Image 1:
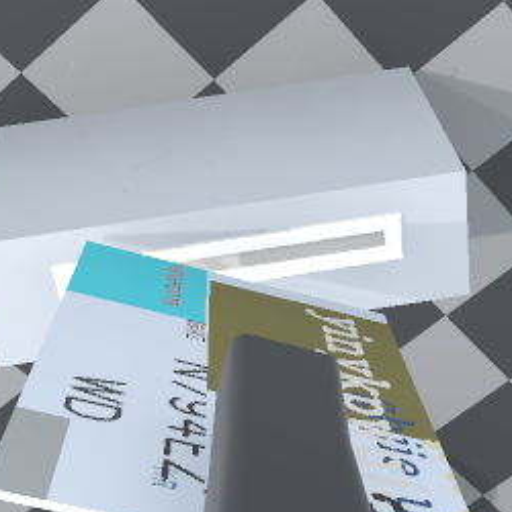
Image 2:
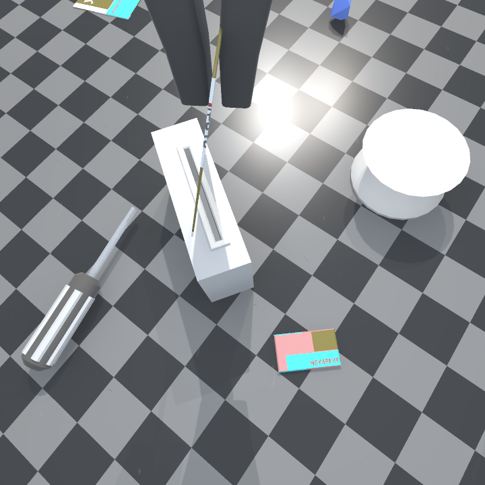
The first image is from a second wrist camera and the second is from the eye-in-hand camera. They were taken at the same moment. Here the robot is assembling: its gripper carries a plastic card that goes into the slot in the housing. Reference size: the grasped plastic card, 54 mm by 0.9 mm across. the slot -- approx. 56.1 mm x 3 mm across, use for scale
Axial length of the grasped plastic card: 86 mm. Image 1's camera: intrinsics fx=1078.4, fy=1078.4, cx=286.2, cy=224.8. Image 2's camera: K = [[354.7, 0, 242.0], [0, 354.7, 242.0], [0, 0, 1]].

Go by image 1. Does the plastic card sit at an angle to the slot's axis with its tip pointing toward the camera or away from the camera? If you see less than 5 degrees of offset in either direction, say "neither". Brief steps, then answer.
If it were straight, the plastic card would be seen about 33° from end-on
It's seen about 18° from end-on
Its rear end leans 33 - 18 = 15° toward the camera, so its tip points away from the camera
Answer: away
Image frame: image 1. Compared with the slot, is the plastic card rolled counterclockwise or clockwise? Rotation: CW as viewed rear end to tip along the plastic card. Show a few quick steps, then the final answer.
Across its tip, its midline runs from (94,244) to (375,314)
Matched to the slot, that would run from (92,301) to (381,258)
So it's rolled about 23° clockwise
Answer: clockwise
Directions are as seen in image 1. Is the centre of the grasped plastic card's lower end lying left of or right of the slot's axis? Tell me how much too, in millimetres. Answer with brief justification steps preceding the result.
Tip at (237,280), slot at (231,264)
Gap along the axis ≈ 4.6 mm
Pushed straight in, it lands at (235,266)
Its miss has a component of 4.4 px right
Scale that way ≈ 5.58 px/mm
Offset = 4.4 / 5.58 = 0.8 mm
Answer: 0.8 mm right
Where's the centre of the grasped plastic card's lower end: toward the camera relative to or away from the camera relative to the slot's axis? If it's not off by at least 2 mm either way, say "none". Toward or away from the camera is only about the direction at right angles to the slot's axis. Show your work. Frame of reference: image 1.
Image 1: tip at (237,280), slot at (231,264)
Image 2: tip at (199,188), slot at (201,191)
Let g be the gap along the axis, d the offset away from image 1's camera, and s the offset to the right in image 1
s ≈ 0.8 mm
In image 1 it looks 2.9 mm out along the axis: 0.53 g + 0.85 d = 2.9
In image 2 it looks -0.6 mm across the axis (right is positive): -1.0 d - 0.02 s = -0.6
Solving: g = 4.5 mm, d = 0.6 mm
Answer: none
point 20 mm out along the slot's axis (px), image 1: (238,328)
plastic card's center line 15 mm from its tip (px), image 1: (238,308)
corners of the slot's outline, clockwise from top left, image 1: (73,281), (384,233), (385,247), (77,294)
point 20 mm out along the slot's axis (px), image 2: (194,169)
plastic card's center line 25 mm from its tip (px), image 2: (203,155)
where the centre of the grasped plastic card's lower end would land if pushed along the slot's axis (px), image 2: (200,192)
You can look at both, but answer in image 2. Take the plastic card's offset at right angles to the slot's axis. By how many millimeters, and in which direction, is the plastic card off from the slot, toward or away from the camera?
0.8 mm toward the camera
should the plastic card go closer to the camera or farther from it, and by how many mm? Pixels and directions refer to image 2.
farther from the camera, 0.8 mm
